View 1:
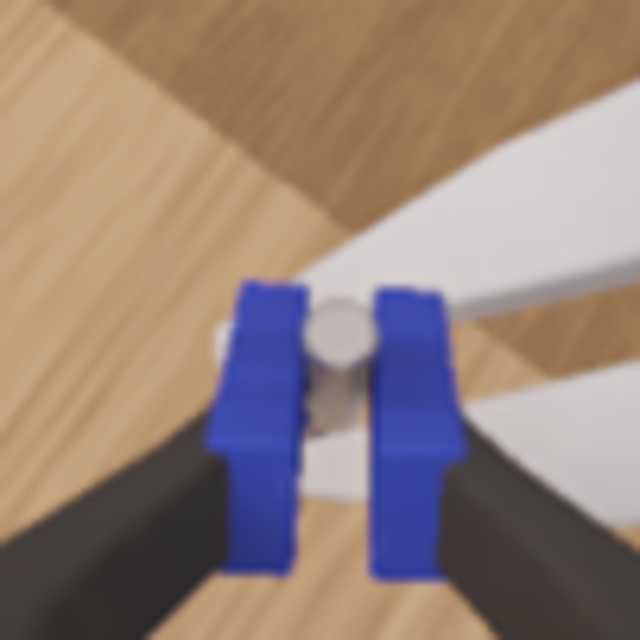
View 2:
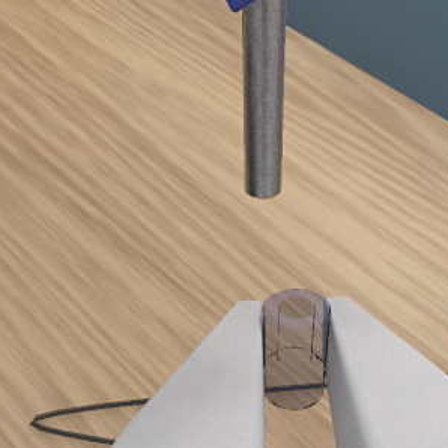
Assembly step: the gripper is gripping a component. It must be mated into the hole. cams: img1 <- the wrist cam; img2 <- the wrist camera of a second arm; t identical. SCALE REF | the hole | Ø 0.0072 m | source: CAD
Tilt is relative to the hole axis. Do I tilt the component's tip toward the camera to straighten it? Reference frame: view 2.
No.

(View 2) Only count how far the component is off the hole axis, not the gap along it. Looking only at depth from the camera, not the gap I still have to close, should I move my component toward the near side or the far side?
Toward the far side.

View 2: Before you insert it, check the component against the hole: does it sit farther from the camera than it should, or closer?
Closer

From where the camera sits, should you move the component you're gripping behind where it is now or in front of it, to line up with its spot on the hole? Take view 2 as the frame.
Behind

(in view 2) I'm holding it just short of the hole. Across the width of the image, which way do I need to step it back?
To the right.

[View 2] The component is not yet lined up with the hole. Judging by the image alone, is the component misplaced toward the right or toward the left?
Toward the left
